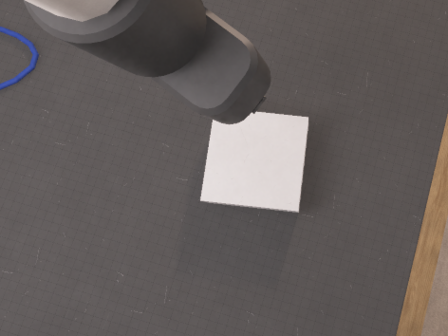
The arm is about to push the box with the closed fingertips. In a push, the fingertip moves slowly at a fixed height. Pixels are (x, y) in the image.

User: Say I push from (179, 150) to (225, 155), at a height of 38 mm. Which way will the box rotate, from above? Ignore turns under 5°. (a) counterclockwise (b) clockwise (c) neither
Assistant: c
